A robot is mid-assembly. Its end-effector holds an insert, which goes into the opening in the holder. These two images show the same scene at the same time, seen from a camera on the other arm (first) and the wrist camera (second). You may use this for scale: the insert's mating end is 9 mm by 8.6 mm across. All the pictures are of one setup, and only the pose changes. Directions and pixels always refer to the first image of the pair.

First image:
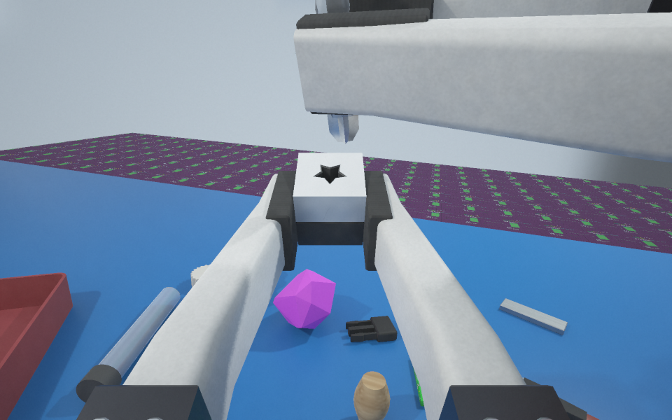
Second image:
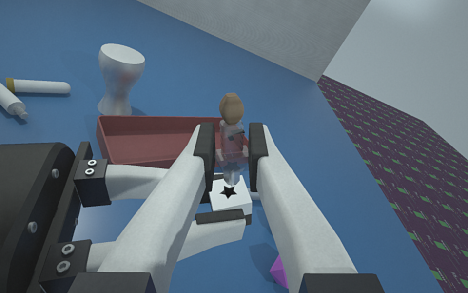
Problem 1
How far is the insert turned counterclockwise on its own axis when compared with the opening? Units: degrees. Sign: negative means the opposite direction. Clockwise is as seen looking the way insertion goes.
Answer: 1

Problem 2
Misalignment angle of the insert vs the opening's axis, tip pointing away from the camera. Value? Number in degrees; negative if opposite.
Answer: -3

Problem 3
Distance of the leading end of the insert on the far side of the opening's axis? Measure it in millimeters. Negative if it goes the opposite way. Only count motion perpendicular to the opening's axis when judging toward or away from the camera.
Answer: 1
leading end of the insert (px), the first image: [345, 140]
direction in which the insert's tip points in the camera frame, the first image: [0.10, 0.75, 0.65]
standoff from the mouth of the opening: 12 mm

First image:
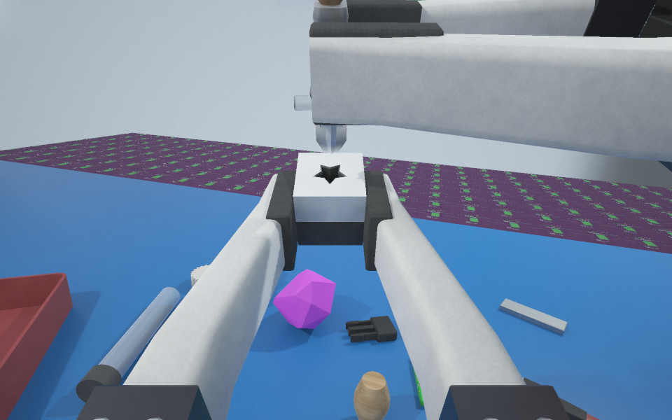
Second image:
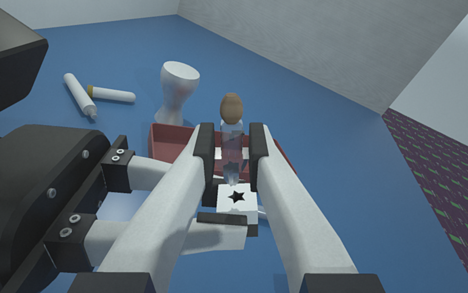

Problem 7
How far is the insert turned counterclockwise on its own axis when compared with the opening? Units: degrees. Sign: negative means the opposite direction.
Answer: 0

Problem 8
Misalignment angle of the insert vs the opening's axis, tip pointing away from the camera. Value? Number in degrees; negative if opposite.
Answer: -3

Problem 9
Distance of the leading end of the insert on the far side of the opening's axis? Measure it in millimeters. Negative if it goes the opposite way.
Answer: -2
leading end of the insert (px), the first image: [331, 150]
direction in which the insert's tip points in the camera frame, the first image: [0.00, 0.76, 0.65]
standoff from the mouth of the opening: 11 mm

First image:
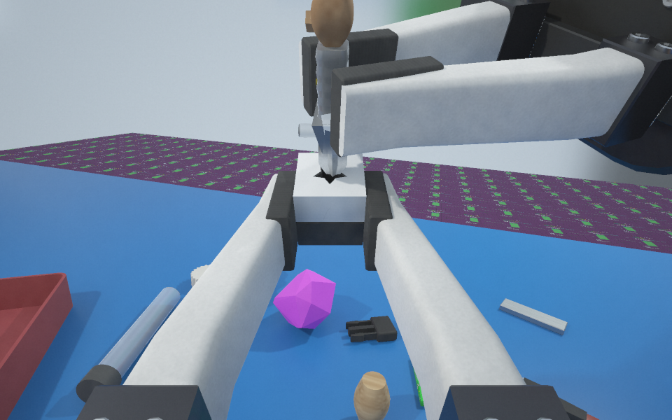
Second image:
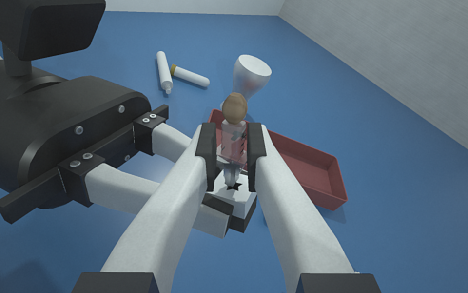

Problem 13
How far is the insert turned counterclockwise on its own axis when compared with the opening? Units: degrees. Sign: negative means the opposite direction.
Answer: -3

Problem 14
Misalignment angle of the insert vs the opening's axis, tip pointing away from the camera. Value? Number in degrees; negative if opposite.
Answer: -3

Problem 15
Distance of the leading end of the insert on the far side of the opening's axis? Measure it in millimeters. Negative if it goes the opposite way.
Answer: -1
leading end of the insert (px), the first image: [333, 172]
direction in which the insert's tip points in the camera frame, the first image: [0.00, 0.75, 0.66]
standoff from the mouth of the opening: 1 mm
